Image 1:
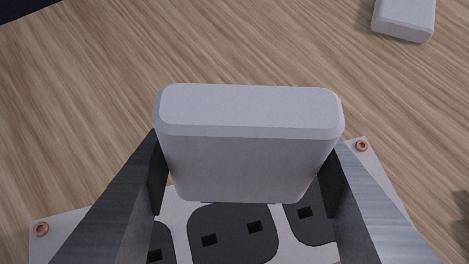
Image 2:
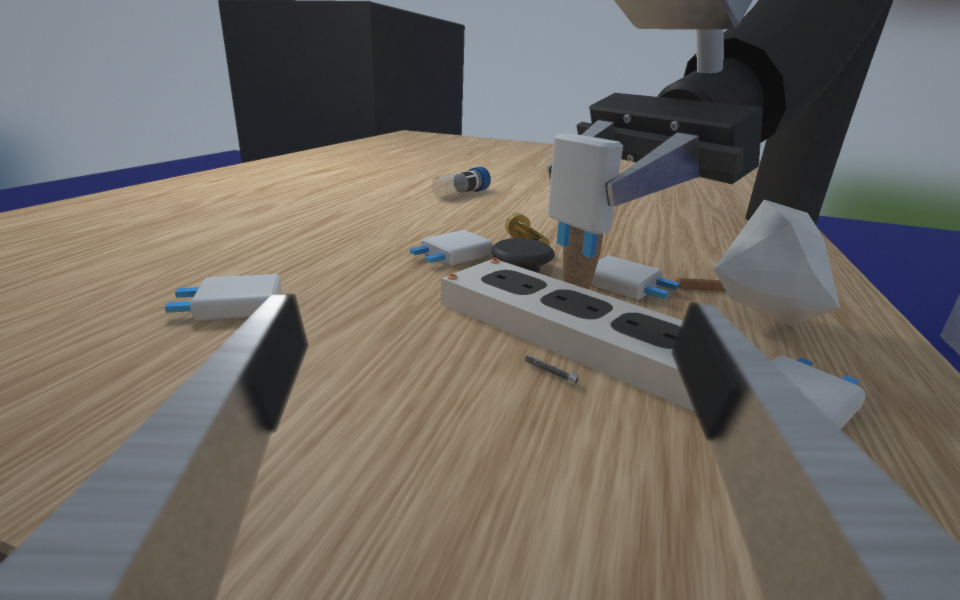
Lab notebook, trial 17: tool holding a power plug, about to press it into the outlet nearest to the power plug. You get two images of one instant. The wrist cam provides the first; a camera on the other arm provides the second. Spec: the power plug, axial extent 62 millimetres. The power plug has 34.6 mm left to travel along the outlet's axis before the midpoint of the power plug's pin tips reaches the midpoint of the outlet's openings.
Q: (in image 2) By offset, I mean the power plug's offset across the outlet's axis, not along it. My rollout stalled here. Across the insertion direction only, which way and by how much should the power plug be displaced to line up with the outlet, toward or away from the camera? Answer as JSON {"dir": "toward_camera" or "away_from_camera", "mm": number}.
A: {"dir": "away_from_camera", "mm": 2.8}
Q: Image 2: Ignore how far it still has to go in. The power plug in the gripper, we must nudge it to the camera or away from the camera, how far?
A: Away from the camera, 2.8 mm.
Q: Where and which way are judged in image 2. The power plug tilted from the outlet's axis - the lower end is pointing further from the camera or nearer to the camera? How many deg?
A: 0 degrees
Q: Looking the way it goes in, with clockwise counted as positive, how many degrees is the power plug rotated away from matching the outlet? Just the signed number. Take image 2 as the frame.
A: +17
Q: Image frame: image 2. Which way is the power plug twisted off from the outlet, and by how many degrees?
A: Clockwise, 17°
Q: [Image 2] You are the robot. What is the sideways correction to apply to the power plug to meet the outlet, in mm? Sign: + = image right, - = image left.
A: +4.8 mm
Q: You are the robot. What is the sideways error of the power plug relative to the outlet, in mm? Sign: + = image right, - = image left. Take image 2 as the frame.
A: -4.8 mm
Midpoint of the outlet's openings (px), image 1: [232, 233]
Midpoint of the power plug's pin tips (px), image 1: [237, 199]
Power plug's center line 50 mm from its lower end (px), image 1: [246, 133]
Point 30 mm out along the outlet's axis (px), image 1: [233, 216]
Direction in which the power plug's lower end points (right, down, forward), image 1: [-0.04, 0.51, 0.86]
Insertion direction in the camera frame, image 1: [-0.03, 0.50, 0.87]
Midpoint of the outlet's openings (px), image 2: [576, 303]
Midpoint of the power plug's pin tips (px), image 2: [575, 250]
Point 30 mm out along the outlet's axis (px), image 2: [582, 257]
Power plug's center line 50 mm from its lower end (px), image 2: [584, 161]
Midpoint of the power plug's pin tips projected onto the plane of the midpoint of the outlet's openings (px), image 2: [568, 304]
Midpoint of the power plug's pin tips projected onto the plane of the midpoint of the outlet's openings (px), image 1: [235, 221]
